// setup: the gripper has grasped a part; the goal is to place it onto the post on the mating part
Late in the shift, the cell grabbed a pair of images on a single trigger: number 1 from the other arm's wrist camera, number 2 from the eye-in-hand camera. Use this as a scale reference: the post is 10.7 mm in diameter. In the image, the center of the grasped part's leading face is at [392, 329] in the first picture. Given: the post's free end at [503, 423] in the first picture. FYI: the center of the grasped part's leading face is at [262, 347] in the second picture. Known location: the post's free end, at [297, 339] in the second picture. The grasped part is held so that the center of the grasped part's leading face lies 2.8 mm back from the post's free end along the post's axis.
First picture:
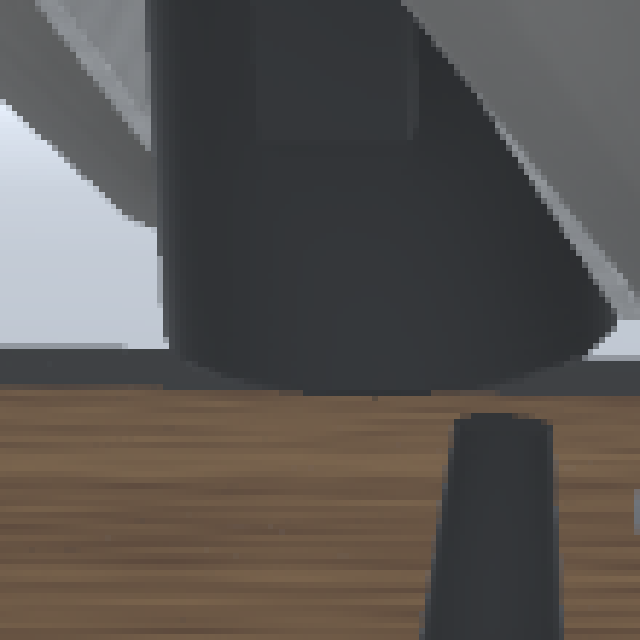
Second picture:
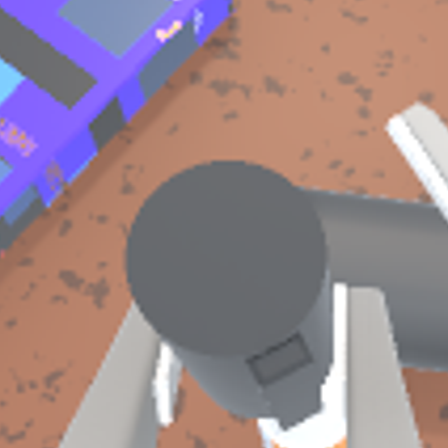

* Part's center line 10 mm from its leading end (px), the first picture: [380, 26]
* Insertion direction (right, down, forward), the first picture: [-0.06, 0.98, 0.20]
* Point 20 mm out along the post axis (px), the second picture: [288, 273]
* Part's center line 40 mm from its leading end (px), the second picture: [227, 259]
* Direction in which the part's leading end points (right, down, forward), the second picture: [-0.03, 0.22, 0.98]
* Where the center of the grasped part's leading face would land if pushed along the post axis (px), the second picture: [264, 355]
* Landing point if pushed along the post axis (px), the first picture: [388, 414]
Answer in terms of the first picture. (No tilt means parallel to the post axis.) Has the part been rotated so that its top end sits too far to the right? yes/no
no
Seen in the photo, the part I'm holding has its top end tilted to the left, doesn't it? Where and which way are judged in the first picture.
Yes
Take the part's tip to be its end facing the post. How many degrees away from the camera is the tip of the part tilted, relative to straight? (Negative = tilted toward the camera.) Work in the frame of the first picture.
6°
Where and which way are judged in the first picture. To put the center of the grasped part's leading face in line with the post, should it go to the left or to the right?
Right
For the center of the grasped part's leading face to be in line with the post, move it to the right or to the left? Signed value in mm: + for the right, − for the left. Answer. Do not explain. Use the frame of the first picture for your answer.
3.7
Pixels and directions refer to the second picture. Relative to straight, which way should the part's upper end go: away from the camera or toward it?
Its upper end should go away from the camera.
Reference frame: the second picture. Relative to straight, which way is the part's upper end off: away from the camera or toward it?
Its upper end is off toward the camera.
